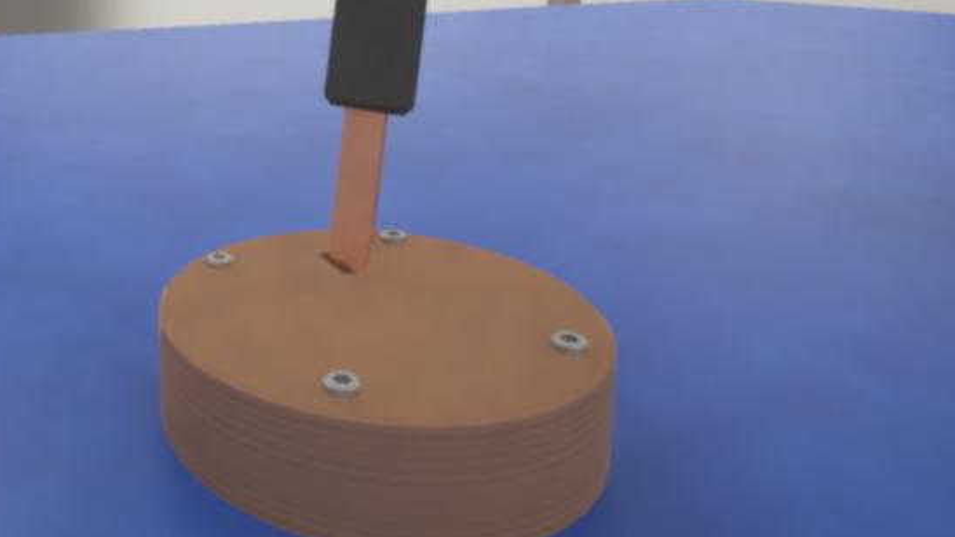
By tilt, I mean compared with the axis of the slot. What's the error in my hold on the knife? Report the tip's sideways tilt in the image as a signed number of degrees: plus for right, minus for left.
-6°
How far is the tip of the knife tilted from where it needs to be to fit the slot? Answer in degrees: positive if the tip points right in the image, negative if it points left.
-6°
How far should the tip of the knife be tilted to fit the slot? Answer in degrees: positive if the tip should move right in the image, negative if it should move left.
+6°
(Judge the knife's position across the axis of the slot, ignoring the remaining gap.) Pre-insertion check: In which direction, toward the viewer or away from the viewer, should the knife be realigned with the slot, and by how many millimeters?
Away from the viewer, 5.9 mm
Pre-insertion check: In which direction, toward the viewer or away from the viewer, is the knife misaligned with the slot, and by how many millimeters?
Toward the viewer, 5.9 mm
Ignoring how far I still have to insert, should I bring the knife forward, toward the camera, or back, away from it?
I should bring it back.
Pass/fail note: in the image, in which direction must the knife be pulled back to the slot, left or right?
Left
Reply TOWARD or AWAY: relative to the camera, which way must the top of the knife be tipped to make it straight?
TOWARD
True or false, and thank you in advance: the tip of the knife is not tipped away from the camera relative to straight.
True
